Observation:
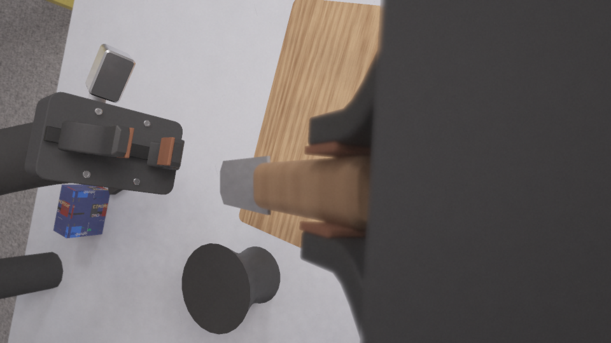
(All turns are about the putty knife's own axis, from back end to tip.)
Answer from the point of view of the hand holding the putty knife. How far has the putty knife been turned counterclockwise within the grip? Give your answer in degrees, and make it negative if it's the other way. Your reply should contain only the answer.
+5

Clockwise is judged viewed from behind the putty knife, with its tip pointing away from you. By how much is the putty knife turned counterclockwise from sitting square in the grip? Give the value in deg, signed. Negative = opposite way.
+5

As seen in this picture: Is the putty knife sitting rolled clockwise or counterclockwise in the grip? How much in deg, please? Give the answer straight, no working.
Counterclockwise, 5 degrees

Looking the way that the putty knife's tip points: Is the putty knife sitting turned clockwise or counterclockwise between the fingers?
Counterclockwise
